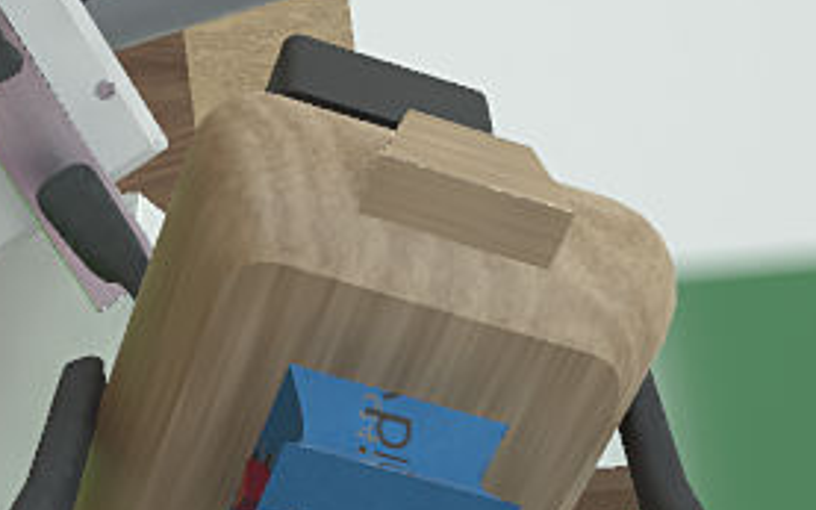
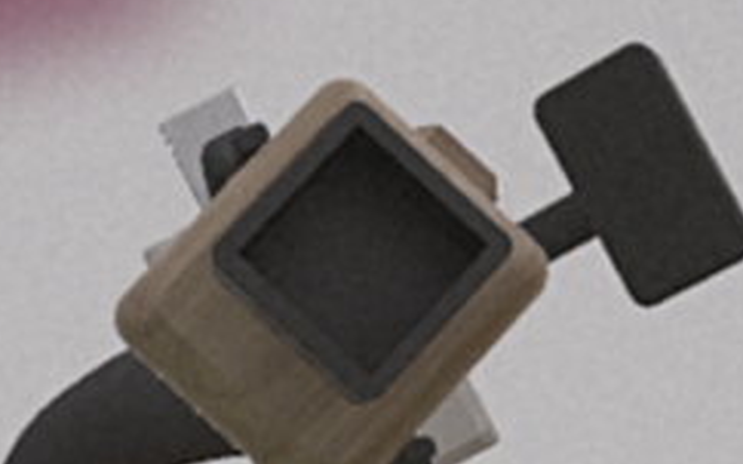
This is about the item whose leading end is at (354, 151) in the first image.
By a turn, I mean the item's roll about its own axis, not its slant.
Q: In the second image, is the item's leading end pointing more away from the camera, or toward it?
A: toward
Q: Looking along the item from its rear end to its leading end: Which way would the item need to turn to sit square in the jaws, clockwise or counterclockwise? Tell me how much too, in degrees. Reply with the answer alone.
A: 19° counterclockwise
